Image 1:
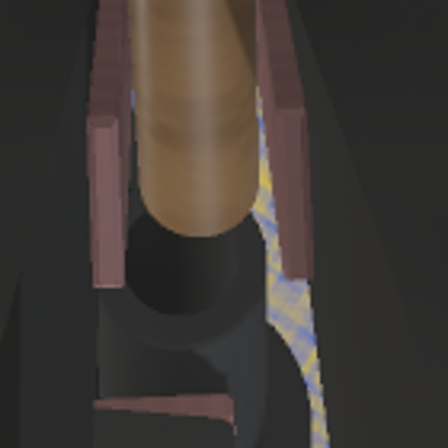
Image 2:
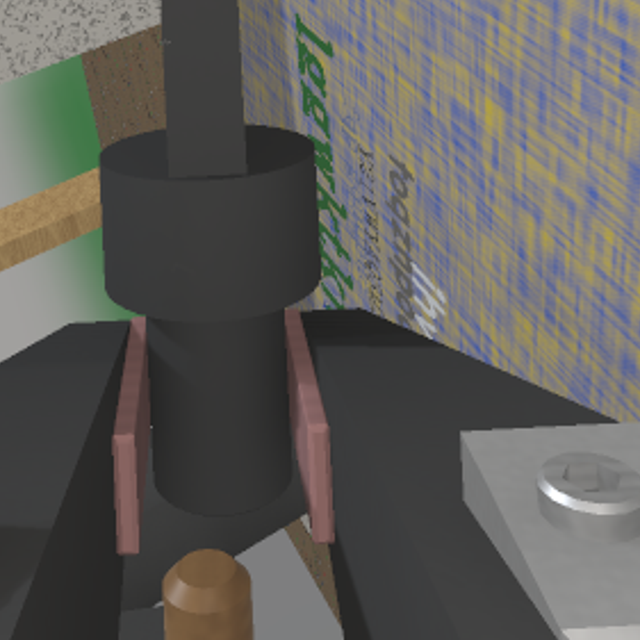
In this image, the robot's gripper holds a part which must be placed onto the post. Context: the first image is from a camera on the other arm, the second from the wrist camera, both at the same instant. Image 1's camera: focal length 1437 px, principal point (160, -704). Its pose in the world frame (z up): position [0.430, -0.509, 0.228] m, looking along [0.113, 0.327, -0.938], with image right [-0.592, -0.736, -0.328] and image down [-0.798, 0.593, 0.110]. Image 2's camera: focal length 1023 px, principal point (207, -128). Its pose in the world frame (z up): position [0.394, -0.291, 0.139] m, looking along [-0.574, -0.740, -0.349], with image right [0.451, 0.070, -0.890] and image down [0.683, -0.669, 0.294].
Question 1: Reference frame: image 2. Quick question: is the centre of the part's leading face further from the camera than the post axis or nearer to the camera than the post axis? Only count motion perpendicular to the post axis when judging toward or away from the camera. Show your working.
Image 2: leading end at (223, 475), post at (206, 568)
Image 1: leading end at (179, 255), post at (199, 191)
Let g be the gap along the axis, d the offset away from image 2's camera, and s the offset to the right in image 2
s ≈ 2.4 mm
In image 2 it looks 8.4 mm out along the axis: 0.84 g + 0.54 d - 0.01 s = 8.4
In image 1 it looks -2.0 mm across the axis (right is positive): 1.0 d + 0.01 s = -2.0
Solving: g = 11.3 mm, d = -2.0 mm
Final answer: nearer
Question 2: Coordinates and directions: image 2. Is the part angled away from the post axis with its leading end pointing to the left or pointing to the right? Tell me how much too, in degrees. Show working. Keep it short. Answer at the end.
Leading end at (223, 475)
50 mm back along its center line: (200, 22)
If it were straight, that would be at (201, 21)
The difference has a component of 1.1 px to the left
At about 8.96 px/mm, that's 1.1 / 8.96 = 0.1 mm
Its tail end leans asin(0.1 / 50) = 0° that way
Final answer: 0 deg
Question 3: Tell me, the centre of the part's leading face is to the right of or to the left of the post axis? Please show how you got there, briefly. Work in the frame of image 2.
Leading end at (223, 475), post at (206, 568)
Gap along the axis ≈ 11.3 mm
Pushed straight on, it lands at (228, 578)
Its miss has a component of 21.4 px to the right
Scale that way ≈ 9.0 px/mm
Offset = 21.4 / 9.0 = 2.4 mm
Final answer: right
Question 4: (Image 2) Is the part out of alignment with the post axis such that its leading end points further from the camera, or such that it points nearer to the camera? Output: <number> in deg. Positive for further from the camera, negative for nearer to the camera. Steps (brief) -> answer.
Leading end at (223, 475)
50 mm back along its center line: (200, 22)
If it were straight, that would be at (201, 21)
The difference has a component of 0.9 px nearer to the camera
At about 1.05 px/mm, that's 0.9 / 1.05 = 0.9 mm
Its tail end leans asin(0.9 / 50) = 1° that way, so its leading end points further from the camera
Final answer: +1
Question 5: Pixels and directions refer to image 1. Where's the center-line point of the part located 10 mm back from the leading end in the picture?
(181, 331)
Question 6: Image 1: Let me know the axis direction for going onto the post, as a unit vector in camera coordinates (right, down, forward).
[-0.04, -0.93, -0.37]
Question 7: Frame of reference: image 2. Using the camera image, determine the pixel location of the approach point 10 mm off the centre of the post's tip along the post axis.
(201, 477)
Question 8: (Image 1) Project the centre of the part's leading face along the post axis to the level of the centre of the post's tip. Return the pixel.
(175, 165)
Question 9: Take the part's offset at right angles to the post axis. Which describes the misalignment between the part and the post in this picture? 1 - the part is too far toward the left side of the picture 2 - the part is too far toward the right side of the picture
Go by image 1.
1
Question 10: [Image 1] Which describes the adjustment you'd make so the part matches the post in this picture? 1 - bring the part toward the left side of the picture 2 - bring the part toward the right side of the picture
2
